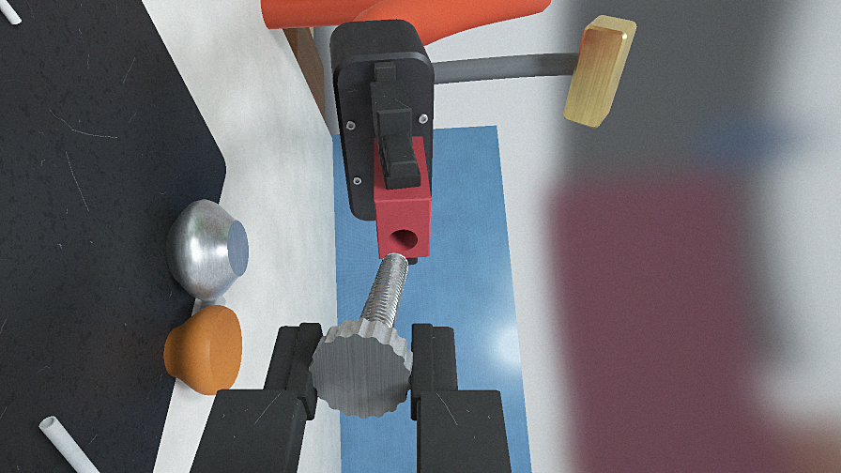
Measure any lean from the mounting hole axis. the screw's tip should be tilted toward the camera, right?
yes
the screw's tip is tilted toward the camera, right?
no
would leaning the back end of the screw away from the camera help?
yes
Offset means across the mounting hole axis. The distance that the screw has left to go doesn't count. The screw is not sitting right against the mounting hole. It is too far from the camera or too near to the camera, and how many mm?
Too far from the camera, by 2.8 mm.
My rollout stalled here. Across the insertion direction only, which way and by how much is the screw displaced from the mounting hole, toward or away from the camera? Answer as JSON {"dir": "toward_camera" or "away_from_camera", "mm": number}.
{"dir": "away_from_camera", "mm": 2.8}
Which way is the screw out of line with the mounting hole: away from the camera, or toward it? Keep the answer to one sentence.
It is out of line away from the camera.
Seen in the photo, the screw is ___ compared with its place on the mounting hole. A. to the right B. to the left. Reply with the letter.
B
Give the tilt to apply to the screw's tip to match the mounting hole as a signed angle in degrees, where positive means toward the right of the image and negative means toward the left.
-8°
